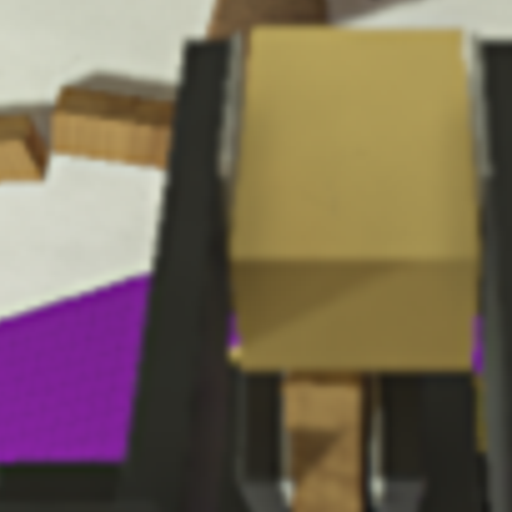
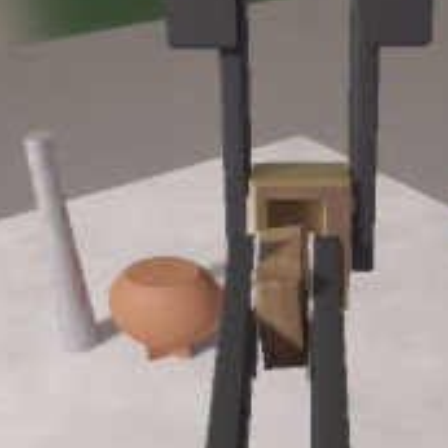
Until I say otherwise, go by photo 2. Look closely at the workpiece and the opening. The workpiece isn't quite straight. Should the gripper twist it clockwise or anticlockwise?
clockwise
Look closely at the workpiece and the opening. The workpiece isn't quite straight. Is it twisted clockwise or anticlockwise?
anticlockwise
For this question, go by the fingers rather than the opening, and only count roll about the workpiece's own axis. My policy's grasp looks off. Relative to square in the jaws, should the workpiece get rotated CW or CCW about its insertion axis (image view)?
CW
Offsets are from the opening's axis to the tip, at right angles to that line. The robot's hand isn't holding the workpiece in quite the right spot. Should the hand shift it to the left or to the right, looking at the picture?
It should shift it to the right.
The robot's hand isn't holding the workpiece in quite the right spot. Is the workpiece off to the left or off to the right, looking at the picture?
It's off to the left.
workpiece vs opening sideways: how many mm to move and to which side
2.4 mm, right
